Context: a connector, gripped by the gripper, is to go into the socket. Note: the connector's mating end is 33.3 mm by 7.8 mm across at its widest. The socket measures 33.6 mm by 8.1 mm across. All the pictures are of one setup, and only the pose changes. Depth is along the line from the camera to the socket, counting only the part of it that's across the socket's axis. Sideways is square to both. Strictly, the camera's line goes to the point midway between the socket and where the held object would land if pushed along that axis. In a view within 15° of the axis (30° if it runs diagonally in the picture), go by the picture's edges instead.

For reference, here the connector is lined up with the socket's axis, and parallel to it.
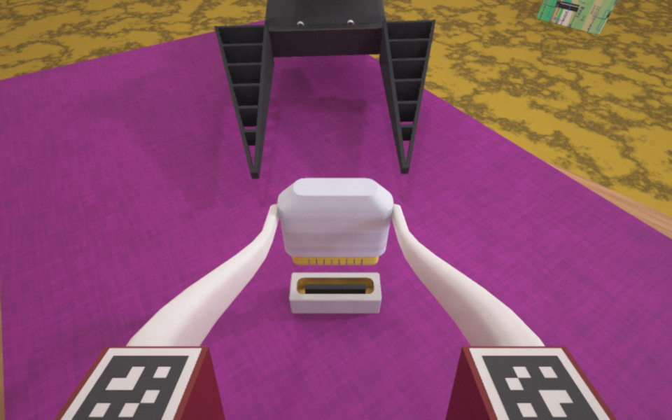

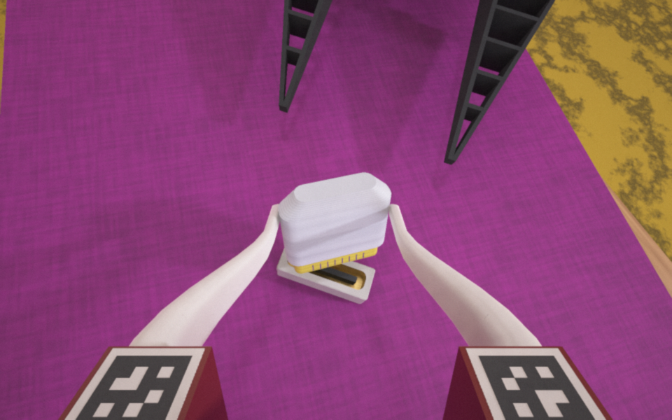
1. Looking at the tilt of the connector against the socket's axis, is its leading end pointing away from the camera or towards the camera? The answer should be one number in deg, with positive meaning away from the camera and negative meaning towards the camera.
-15

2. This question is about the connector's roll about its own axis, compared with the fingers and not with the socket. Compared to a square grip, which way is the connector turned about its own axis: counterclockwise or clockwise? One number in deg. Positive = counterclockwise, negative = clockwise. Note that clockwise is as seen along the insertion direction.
17

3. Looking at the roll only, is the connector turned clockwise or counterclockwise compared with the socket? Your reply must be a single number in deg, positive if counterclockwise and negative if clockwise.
33

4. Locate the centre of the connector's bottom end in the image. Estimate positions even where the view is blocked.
(335, 256)

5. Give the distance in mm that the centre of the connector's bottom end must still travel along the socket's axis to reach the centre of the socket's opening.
Can't tell exactly when looking along the axis: roughly 4 to 20 mm. A side view would help.
